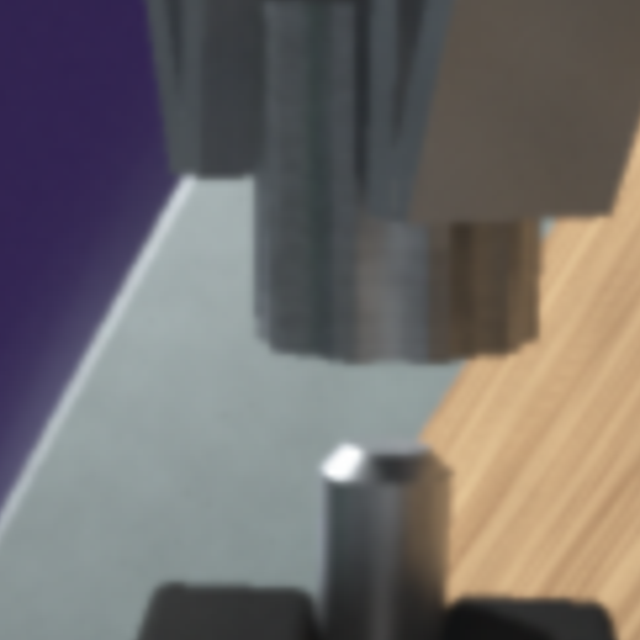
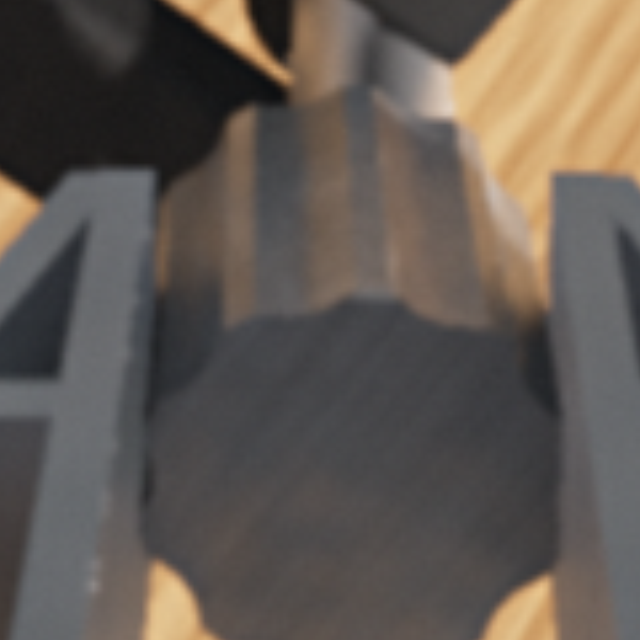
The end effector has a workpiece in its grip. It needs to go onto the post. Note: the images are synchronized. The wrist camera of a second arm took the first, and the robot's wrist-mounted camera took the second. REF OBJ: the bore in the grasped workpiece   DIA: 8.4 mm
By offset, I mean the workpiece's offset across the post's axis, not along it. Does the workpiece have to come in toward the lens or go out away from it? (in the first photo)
out
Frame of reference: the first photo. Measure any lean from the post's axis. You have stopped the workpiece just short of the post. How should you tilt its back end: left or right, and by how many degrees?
Right, 3°
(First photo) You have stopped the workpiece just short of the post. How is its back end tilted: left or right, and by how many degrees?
Left, 3°
